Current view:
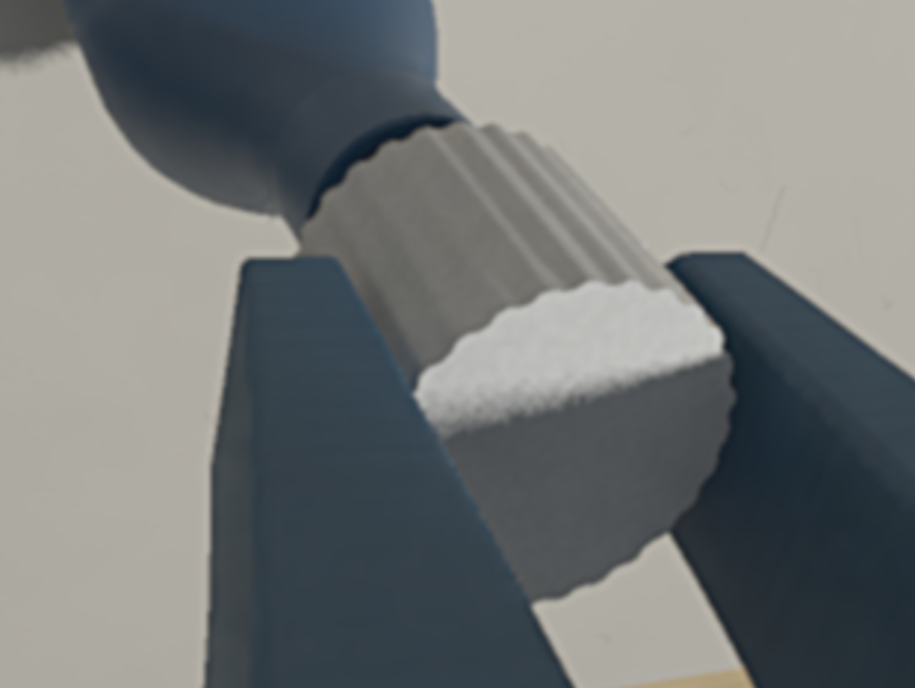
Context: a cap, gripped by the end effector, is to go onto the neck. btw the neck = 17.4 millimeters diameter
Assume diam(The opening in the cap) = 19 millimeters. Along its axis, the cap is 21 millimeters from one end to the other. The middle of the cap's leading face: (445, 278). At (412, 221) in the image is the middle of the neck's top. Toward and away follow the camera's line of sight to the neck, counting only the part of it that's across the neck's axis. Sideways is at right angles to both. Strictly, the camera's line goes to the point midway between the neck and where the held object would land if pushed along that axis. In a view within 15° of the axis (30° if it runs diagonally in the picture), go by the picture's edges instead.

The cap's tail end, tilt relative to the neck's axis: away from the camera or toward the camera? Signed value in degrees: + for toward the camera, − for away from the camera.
-1.2
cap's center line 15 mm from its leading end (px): (521, 399)
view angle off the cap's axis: 36.8 deg
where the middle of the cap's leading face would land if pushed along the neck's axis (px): (402, 222)
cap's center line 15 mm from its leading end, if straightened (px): (526, 390)
